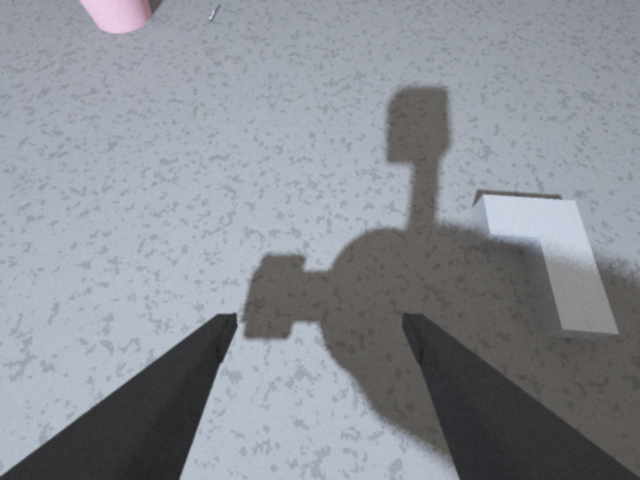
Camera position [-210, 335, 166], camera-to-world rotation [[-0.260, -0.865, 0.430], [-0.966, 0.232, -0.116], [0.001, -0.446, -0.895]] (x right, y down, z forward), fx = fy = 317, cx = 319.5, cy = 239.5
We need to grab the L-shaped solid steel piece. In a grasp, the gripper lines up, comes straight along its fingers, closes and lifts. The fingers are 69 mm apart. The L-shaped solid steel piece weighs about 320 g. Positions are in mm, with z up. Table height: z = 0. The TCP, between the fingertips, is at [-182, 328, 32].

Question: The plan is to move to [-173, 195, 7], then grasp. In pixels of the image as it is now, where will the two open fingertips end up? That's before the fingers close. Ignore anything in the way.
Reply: [485, 251] and [611, 251]

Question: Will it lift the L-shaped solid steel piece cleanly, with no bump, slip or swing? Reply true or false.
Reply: true

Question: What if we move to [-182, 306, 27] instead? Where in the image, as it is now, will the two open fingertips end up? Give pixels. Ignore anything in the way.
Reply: [290, 308] and [446, 309]
